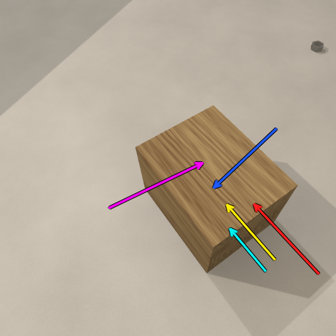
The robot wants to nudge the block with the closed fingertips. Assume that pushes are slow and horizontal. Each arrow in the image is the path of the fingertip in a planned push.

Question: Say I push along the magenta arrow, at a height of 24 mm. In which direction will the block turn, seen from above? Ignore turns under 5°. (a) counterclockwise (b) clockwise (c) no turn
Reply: b
